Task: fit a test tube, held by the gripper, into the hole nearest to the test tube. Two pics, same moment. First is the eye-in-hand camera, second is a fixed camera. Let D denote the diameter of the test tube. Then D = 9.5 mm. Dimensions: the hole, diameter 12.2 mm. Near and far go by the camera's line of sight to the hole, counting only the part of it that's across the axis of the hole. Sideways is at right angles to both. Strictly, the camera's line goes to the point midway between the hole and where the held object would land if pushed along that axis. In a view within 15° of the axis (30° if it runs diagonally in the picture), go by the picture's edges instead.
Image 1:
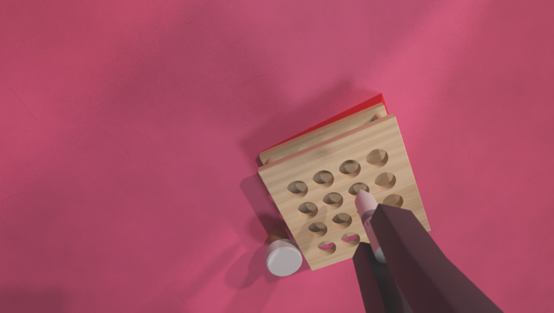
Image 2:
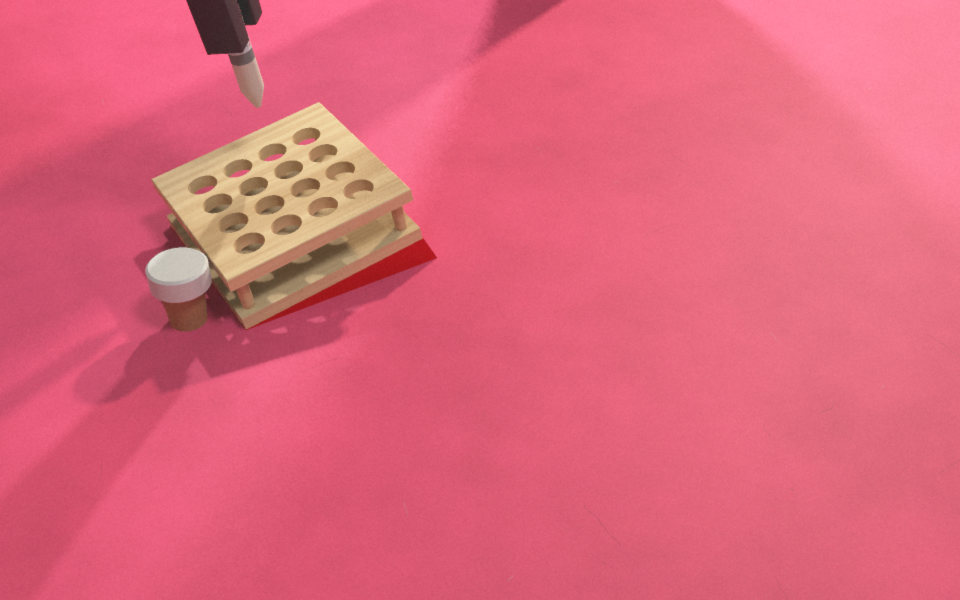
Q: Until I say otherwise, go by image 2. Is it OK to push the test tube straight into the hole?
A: Yes. It's lined up and straight, so slide it straight in.
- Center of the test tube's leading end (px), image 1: (360, 191)
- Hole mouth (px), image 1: (349, 169)
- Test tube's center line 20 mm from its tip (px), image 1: (371, 215)
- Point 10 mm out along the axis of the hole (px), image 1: (353, 178)
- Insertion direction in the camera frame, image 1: [-0.02, -0.44, 0.90]
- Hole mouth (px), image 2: (272, 152)
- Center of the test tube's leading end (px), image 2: (258, 106)
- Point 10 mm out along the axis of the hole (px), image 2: (265, 132)
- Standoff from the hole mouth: 23 mm
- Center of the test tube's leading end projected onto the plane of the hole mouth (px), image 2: (273, 152)
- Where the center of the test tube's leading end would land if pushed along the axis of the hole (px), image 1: (350, 169)
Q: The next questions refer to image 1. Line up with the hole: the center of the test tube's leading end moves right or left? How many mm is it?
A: 0 mm
